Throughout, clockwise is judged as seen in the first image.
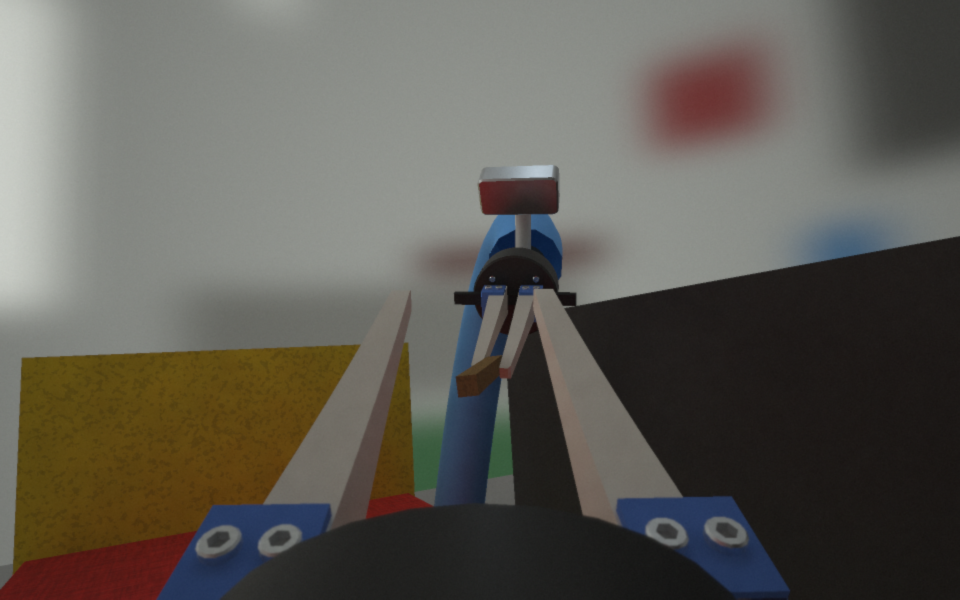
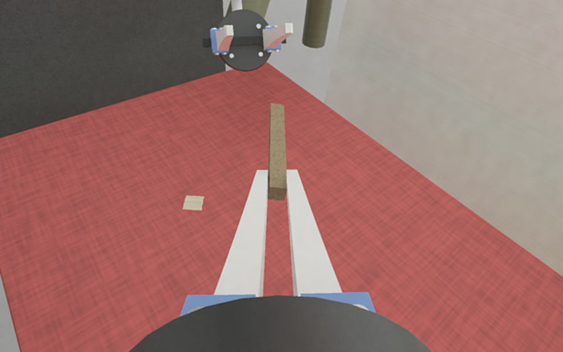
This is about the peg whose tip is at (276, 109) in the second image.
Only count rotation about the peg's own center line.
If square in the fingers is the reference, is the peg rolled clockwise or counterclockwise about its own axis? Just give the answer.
counterclockwise
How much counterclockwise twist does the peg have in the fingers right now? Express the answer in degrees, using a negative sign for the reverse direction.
8
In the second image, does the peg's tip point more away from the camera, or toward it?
away
